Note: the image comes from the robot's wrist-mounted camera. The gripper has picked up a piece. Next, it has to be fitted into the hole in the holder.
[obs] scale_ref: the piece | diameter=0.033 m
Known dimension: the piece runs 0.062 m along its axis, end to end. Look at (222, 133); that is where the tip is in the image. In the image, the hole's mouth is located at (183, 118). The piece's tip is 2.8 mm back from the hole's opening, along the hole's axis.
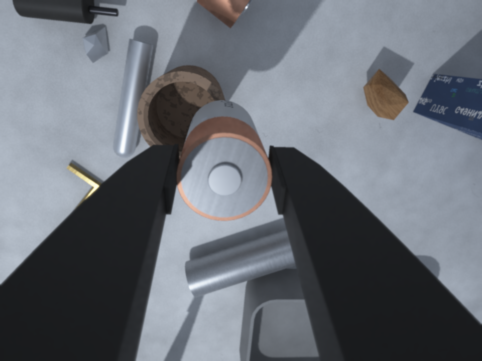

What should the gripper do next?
Move the piece 19.2 mm left and 7.1 mm toward the top of the picture. Then slide it straight in.

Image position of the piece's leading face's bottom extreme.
(223, 163)

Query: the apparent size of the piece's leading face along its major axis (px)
65

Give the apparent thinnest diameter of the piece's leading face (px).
63

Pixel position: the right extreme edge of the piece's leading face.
(254, 132)

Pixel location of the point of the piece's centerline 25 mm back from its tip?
(223, 147)

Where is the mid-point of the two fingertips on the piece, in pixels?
(224, 157)

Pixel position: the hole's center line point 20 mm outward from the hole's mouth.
(180, 127)

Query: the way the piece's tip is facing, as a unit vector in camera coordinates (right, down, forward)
[-0.06, -0.39, 0.92]

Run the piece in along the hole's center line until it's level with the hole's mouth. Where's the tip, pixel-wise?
(222, 131)

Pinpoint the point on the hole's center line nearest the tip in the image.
(183, 119)
